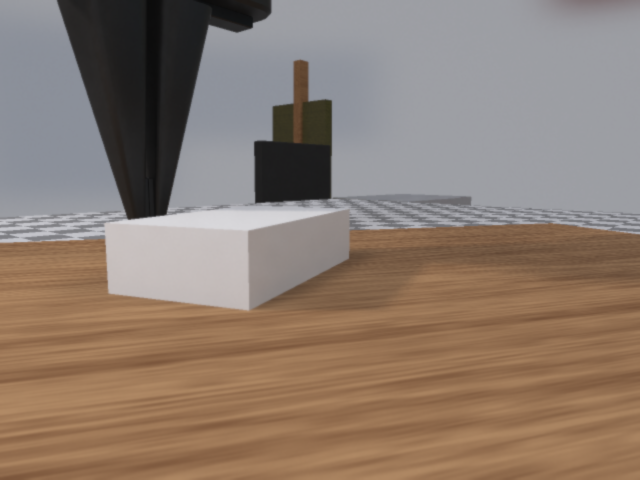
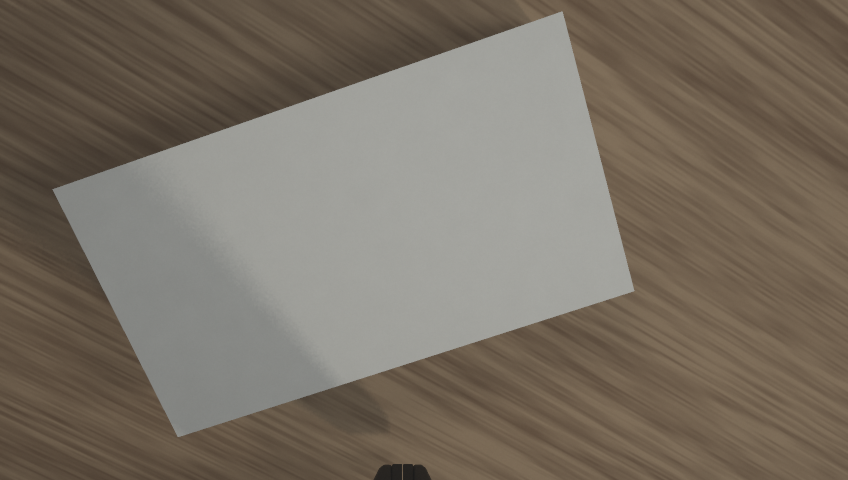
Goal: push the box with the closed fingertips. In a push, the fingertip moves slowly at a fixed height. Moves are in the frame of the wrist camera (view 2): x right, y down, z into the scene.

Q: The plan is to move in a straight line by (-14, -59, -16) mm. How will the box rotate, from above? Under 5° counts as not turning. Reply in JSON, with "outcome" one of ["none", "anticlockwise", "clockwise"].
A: {"outcome": "clockwise"}
